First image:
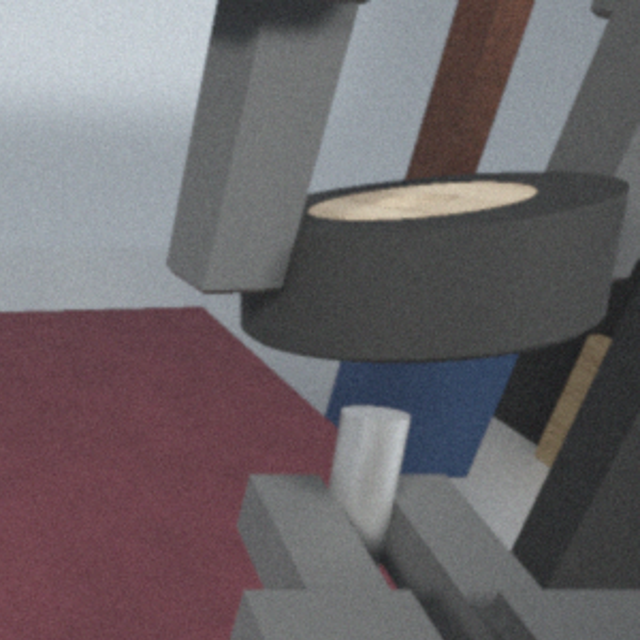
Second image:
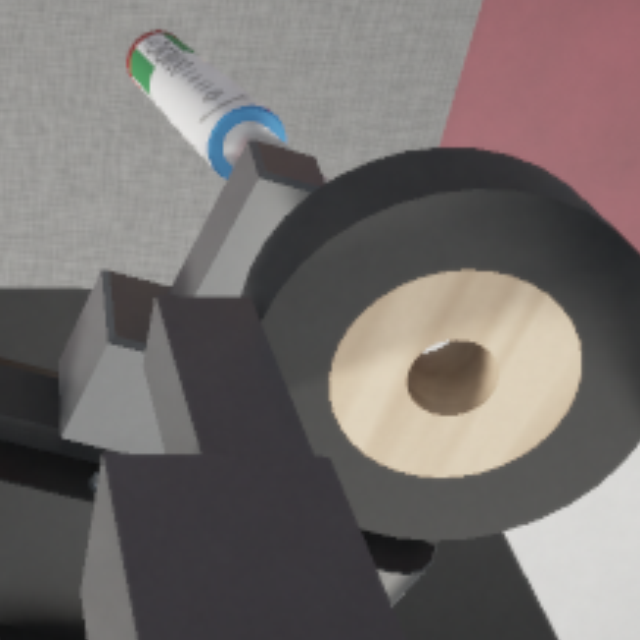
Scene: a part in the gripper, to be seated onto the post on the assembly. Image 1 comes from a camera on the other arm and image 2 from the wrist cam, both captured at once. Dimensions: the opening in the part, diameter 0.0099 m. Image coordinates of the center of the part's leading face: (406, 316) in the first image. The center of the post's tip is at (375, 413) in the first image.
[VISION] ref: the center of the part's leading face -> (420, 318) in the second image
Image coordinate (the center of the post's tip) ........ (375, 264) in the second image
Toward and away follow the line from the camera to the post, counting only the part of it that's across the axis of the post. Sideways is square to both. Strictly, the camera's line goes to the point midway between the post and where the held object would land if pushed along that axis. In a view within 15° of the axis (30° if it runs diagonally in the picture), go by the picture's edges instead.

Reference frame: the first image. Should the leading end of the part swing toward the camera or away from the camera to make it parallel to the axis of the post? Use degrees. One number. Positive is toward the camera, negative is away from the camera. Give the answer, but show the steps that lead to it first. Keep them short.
If it were straight, the part would be seen about 84° from end-on
It's seen about 75° from end-on
Its back end leans 84 - 75 = 9° toward the camera, so its leading end points away from the camera
So: +9
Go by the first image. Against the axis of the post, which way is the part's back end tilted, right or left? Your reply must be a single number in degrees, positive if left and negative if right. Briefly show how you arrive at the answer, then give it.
Leading end at (406, 316)
10 mm back along its center line: (412, 245)
If it were straight, that would be at (419, 244)
The difference has a component of 7.3 px left
At about 8.08 px/mm, that's 7.3 / 8.08 = 0.9 mm
Its back end leans asin(0.9 / 10) = 5° that way, so its leading end points right
So: +5
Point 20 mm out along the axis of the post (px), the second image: (437, 321)
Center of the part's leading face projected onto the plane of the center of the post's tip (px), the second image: (377, 277)
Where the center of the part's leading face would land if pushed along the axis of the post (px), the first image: (387, 416)
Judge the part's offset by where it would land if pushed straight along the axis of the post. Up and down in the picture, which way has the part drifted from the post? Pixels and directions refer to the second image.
Down
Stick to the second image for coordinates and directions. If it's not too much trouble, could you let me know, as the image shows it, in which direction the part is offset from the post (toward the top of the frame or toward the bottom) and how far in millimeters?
Toward the bottom of the frame, 1.1 mm
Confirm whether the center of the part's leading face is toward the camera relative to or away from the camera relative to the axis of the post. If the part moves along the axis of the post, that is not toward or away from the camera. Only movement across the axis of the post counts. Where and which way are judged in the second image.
Away
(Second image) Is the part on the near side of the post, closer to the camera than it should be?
No
